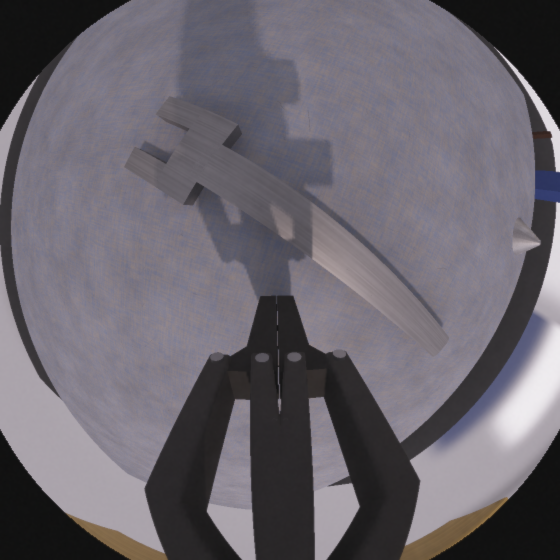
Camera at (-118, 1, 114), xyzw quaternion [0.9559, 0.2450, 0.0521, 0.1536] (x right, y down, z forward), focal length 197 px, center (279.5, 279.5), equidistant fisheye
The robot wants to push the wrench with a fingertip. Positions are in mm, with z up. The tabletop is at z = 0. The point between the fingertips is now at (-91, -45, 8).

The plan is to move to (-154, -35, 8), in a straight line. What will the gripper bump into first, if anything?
Nothing

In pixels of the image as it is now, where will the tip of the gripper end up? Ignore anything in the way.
(189, 244)
